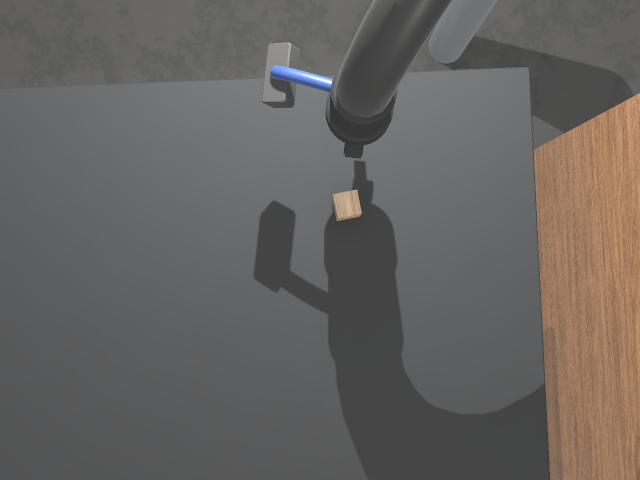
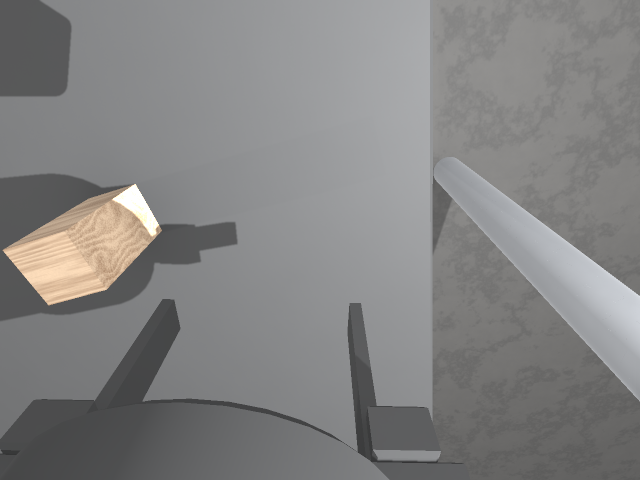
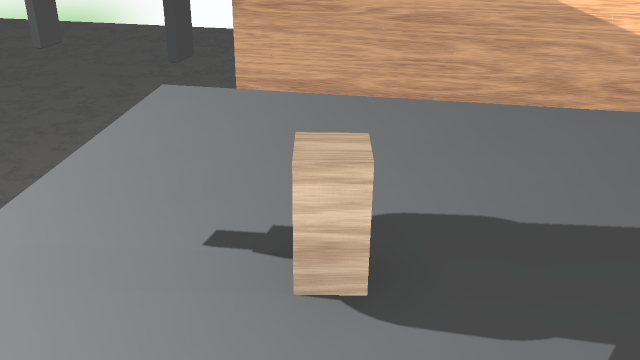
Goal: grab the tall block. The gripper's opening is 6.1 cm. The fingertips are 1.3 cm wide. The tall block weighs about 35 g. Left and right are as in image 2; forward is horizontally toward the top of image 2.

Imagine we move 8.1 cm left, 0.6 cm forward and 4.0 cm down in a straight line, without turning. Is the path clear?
No.
